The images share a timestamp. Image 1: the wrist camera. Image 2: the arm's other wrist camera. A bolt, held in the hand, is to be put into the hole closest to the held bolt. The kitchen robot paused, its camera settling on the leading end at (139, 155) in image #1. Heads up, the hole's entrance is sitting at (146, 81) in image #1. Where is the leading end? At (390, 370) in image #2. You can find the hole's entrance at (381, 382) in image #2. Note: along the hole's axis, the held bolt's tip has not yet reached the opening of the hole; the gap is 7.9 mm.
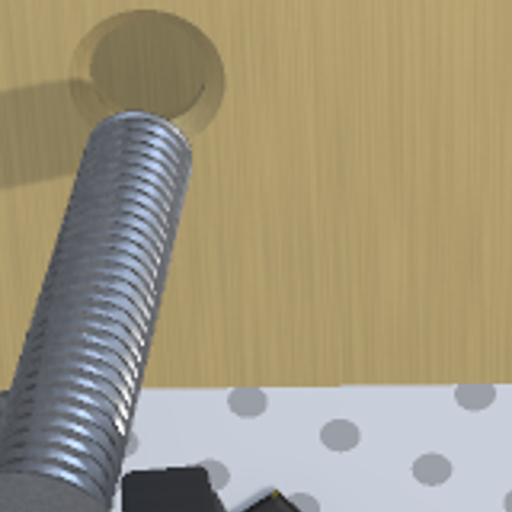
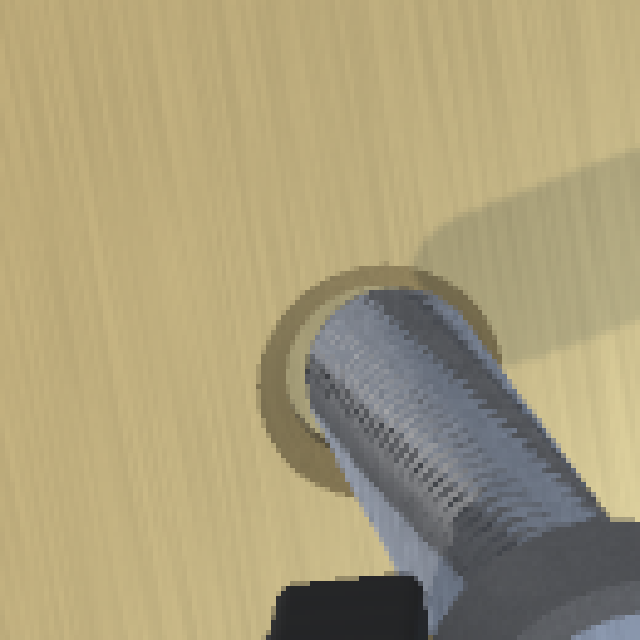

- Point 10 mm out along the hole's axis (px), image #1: (138, 132)
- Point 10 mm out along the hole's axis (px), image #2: (398, 440)
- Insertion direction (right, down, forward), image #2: [-0.18, -0.20, 0.96]
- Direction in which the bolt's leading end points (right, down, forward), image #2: [-0.25, -0.13, 0.96]
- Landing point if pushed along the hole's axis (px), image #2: (377, 327)
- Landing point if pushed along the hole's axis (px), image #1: (146, 114)
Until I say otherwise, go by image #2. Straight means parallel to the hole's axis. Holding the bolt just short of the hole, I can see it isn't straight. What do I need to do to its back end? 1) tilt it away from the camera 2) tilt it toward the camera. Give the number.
1
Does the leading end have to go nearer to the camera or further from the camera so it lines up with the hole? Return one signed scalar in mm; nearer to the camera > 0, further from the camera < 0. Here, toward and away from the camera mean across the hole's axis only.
-3.3
